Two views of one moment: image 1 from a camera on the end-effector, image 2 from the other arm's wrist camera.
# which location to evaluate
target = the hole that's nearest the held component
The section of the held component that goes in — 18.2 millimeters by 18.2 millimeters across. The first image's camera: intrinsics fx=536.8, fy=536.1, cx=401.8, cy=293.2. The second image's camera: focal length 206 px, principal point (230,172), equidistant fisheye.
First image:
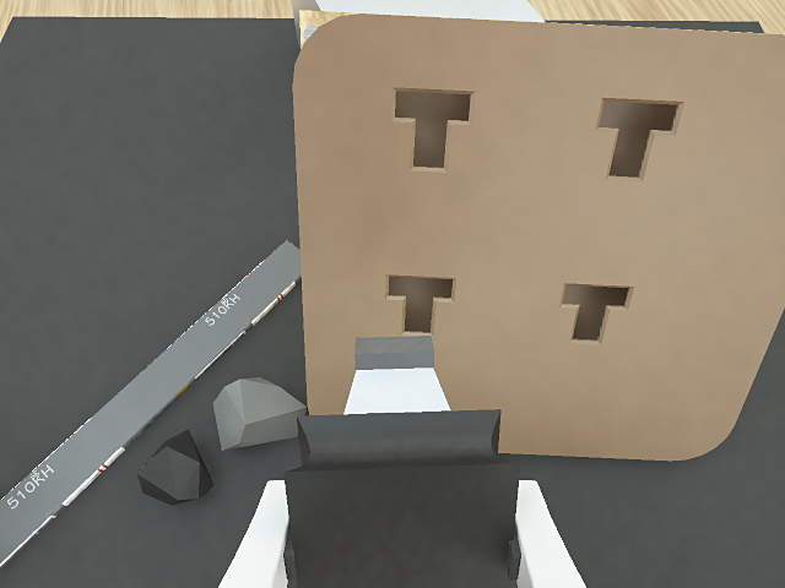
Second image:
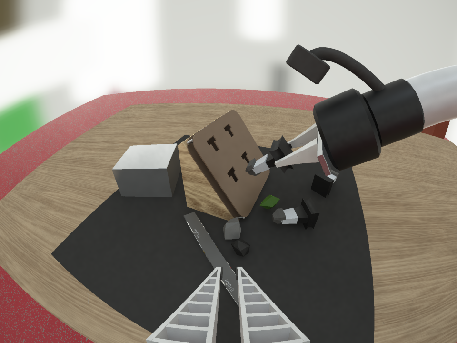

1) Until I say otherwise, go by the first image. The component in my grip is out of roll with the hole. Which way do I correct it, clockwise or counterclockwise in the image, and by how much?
Clockwise, by 3°.

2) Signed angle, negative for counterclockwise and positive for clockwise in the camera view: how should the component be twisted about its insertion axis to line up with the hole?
3°

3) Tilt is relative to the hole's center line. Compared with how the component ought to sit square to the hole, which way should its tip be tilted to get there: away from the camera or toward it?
Toward it

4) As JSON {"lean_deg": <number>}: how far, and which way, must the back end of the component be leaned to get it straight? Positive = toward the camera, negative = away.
{"lean_deg": -5}

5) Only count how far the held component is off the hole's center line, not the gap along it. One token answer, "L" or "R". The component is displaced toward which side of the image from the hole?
L

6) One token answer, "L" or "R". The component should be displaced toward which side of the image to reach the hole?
R

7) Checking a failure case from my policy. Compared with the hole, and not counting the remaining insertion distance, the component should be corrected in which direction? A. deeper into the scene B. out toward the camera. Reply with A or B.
A

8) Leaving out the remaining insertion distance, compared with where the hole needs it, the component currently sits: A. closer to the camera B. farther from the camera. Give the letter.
A

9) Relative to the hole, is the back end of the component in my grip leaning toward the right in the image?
Yes

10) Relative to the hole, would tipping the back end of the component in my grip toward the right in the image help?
No

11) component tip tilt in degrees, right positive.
-3
